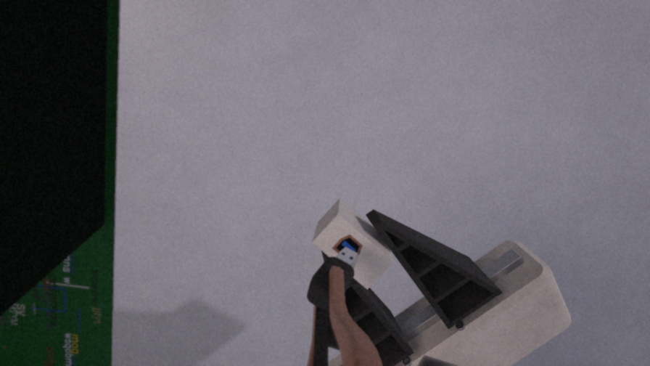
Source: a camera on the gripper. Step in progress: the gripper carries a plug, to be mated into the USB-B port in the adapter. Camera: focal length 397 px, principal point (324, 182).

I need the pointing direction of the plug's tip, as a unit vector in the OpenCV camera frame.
[0.37, -0.27, 0.89]
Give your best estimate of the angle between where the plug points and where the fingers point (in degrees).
21.7°
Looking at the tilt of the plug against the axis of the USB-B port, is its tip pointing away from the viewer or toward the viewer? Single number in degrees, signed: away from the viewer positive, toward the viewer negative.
-6.6
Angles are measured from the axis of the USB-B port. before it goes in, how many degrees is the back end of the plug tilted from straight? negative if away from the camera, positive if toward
-6.6°
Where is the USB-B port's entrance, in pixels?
(348, 247)
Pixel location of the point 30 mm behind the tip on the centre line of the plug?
(320, 295)
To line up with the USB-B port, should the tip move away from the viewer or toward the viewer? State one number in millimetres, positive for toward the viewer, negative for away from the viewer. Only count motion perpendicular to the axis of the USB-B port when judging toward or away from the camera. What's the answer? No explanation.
0
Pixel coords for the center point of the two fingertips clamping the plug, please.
(328, 284)
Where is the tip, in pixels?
(348, 256)
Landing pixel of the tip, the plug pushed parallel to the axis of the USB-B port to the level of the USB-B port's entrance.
(348, 248)
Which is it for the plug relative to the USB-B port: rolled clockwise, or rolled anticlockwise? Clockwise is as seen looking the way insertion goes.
anticlockwise
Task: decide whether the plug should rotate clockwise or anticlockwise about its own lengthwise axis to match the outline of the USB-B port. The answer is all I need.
clockwise
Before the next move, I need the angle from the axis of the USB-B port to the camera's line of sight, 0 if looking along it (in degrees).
19.5°
